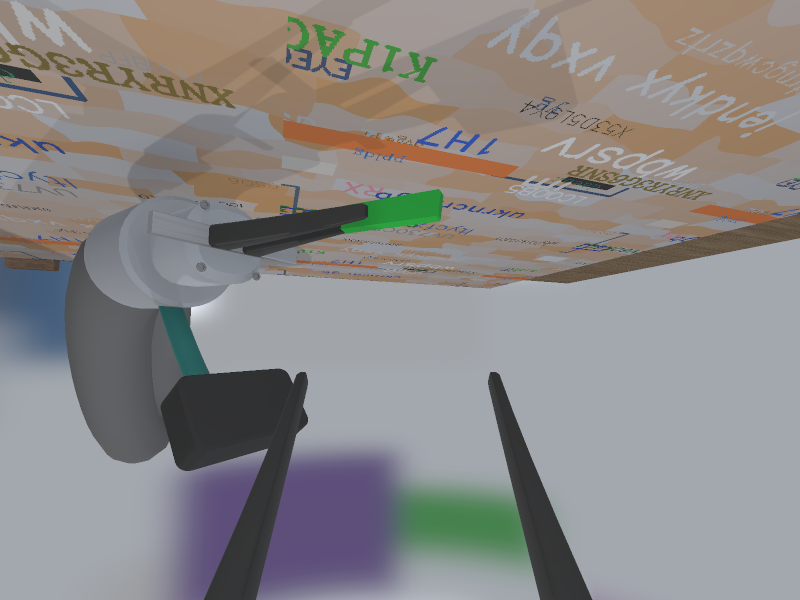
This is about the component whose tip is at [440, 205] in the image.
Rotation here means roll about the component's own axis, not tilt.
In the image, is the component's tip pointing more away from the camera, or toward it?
toward
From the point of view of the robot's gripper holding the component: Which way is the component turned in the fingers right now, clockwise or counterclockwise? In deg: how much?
counterclockwise, 12 degrees
